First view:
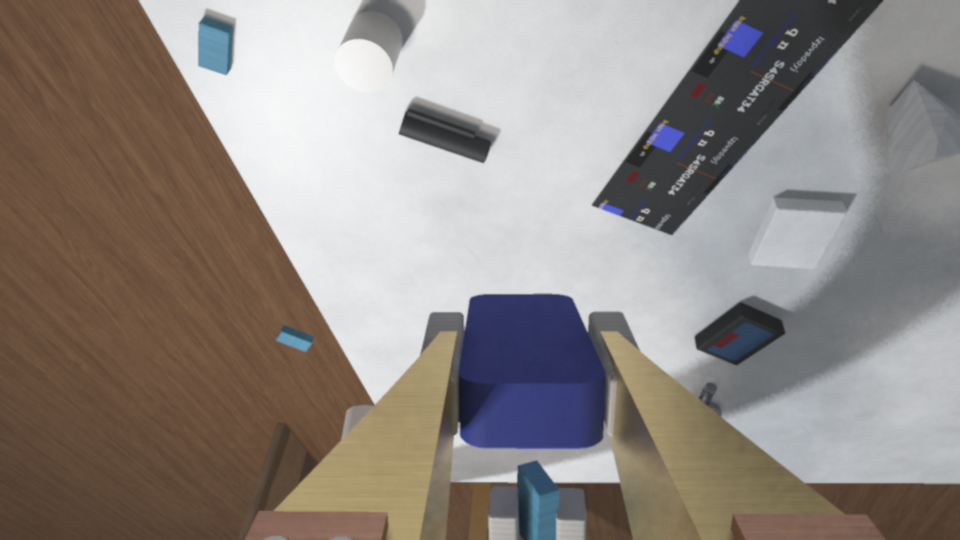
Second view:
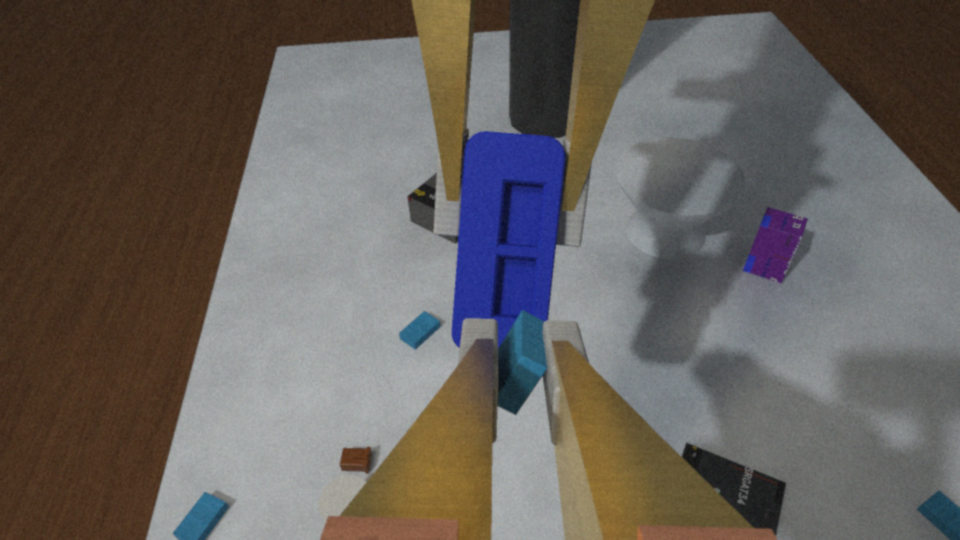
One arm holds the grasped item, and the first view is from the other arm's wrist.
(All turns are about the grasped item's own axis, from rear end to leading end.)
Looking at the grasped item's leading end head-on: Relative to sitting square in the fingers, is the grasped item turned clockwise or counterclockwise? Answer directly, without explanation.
Counterclockwise
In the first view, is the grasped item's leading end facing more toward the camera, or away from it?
Toward
